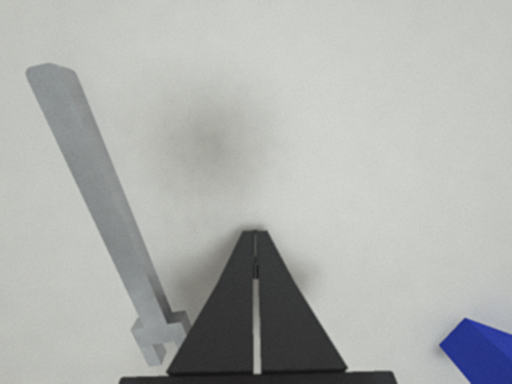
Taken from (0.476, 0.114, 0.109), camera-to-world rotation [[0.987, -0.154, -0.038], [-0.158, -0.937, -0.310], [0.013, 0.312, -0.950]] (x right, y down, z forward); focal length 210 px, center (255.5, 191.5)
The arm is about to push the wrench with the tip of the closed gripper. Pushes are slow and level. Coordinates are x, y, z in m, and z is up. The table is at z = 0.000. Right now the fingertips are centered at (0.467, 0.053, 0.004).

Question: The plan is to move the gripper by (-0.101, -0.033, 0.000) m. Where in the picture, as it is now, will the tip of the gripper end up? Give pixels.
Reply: (105, 305)

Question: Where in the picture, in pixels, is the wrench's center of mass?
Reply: (132, 258)

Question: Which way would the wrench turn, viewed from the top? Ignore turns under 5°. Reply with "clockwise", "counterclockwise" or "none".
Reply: clockwise
